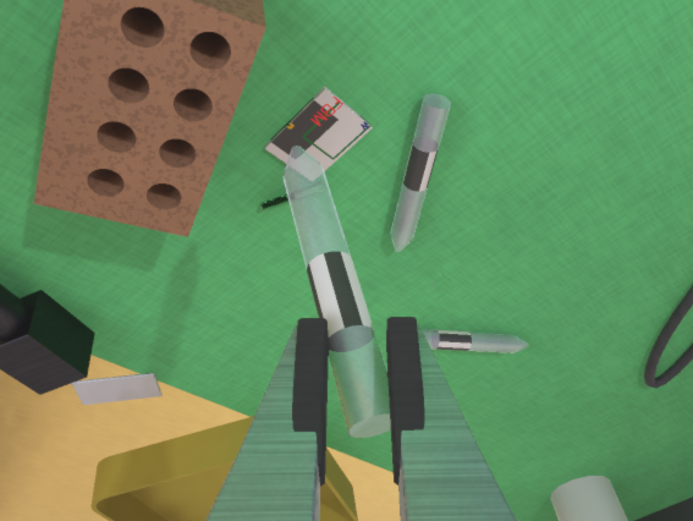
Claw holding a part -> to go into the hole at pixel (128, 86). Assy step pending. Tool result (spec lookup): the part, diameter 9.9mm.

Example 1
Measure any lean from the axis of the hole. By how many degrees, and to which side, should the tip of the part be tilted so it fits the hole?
7° to the right
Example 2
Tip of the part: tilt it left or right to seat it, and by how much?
Right by 7°
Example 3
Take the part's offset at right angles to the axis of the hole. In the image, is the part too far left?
No
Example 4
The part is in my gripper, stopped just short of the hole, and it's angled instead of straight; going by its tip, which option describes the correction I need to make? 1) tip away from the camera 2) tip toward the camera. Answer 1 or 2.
1
